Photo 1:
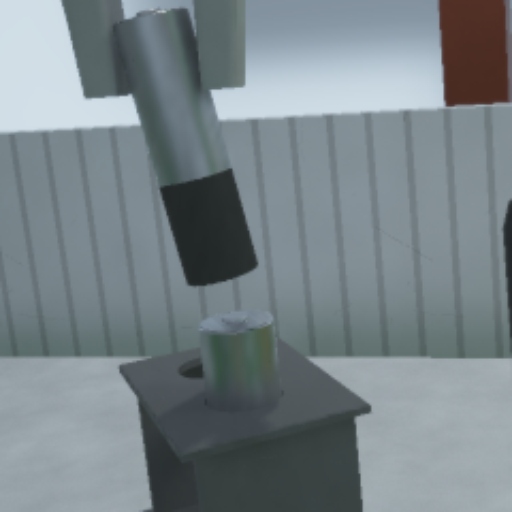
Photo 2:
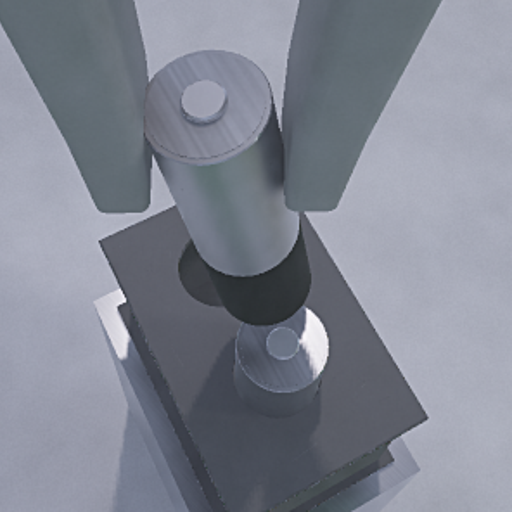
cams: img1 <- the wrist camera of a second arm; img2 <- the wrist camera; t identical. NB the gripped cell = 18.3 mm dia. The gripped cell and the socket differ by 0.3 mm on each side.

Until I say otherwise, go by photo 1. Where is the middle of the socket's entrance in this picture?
(213, 366)
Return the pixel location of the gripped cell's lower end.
(223, 275)
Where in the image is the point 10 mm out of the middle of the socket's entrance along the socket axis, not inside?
(209, 331)
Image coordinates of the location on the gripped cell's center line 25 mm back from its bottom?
(196, 178)
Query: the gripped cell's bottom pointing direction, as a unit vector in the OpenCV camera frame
[0.23, 0.95, 0.19]
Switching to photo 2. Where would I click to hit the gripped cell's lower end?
(264, 280)
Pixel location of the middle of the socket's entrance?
(220, 266)
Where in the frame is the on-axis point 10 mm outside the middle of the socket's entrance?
(220, 249)
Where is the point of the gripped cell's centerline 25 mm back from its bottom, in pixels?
(246, 226)
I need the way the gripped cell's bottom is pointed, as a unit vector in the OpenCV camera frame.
[0.13, 0.53, 0.84]
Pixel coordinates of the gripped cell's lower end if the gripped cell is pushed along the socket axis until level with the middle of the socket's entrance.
(258, 327)
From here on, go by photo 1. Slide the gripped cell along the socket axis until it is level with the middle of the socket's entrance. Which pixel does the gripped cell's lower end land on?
(235, 383)
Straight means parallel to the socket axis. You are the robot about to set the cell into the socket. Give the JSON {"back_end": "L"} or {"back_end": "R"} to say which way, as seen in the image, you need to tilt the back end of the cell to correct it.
{"back_end": "R"}
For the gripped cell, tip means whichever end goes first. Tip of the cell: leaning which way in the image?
Right
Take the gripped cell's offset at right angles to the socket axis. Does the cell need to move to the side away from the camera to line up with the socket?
Yes
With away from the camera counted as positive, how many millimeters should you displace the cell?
15.7 mm
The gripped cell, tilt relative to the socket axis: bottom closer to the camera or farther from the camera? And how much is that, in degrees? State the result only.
3° closer
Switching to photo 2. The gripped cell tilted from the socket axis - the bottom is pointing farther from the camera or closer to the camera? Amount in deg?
0°
